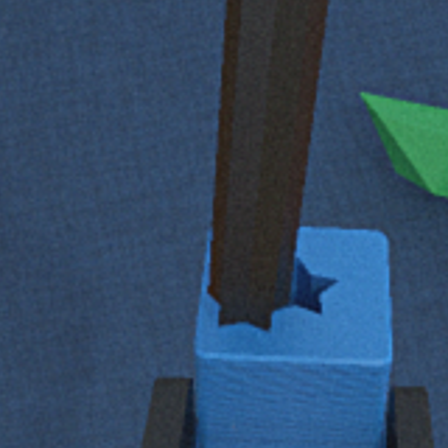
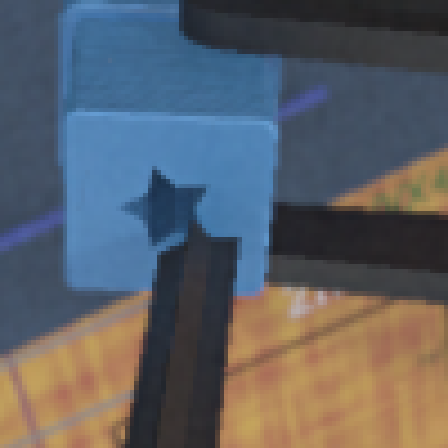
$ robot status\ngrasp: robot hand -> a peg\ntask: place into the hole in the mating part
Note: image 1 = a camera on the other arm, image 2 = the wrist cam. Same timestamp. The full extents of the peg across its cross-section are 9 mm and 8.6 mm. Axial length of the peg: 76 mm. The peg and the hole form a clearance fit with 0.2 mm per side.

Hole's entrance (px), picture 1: (296, 287)
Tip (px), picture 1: (247, 306)
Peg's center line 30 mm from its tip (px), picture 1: (271, 56)
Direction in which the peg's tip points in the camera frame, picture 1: [-0.15, 0.73, 0.66]
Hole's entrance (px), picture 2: (167, 209)
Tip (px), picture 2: (202, 257)
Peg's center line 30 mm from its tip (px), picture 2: (181, 411)
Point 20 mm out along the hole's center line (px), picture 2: (166, 318)
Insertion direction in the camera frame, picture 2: [-0.04, -0.69, 0.73]
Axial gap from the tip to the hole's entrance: 0.6 mm
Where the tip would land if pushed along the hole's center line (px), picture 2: (202, 254)
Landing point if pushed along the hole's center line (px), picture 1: (247, 310)
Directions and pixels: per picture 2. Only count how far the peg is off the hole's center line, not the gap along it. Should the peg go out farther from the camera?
No
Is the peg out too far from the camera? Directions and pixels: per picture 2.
Yes
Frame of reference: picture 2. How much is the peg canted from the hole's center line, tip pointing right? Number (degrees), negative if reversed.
4
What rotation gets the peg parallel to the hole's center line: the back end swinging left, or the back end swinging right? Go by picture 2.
Right
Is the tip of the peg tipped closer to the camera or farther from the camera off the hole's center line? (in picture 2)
Farther
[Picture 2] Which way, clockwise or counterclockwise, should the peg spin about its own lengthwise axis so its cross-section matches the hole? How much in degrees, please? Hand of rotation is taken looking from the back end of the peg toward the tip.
Counterclockwise, 2°
